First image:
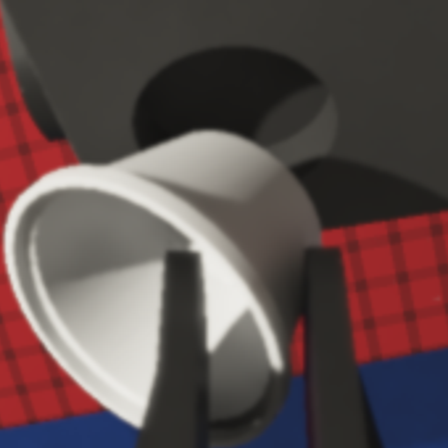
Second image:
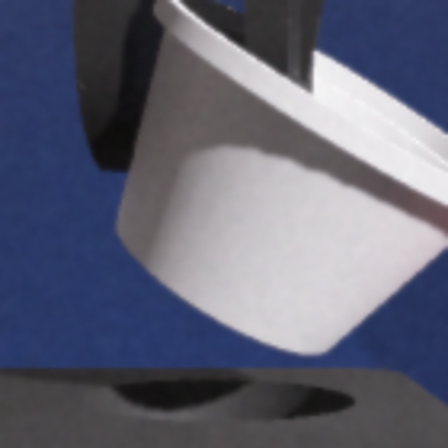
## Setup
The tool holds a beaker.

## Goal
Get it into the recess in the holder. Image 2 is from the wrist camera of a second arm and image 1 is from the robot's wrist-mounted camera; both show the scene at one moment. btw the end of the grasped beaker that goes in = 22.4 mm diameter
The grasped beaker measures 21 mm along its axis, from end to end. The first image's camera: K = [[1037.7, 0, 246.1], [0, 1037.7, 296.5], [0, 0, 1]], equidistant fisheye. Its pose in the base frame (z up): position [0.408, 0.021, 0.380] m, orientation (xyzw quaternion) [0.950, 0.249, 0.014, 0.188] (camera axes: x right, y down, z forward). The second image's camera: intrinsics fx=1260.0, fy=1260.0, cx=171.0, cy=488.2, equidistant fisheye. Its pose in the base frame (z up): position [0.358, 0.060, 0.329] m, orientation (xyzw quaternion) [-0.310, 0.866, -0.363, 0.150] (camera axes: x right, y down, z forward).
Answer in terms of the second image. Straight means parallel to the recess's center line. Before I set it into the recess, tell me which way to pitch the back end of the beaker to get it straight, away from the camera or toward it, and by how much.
Away from the camera by 15°
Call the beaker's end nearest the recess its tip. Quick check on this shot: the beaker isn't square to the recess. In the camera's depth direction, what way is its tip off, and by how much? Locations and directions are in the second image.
Away from the camera, 15°
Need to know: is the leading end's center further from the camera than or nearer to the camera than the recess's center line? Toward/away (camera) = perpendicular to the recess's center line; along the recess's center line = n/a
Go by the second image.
further
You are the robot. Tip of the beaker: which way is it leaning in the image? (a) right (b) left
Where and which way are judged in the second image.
b
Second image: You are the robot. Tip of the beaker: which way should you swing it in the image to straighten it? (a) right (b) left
a
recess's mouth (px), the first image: (234, 126)
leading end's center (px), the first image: (236, 216)
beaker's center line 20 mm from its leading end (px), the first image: (137, 319)
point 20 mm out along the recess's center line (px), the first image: (236, 254)
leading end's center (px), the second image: (225, 280)
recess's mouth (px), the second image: (216, 398)
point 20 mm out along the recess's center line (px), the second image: (216, 169)
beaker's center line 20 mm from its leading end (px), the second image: (340, 93)
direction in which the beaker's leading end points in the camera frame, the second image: [-0.48, 0.76, 0.43]
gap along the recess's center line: 10 mm
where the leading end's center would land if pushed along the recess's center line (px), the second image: (225, 390)
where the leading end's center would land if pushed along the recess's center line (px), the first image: (235, 155)
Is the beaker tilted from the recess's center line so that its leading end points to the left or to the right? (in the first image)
right
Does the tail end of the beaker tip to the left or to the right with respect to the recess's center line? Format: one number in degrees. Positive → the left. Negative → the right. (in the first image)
+32
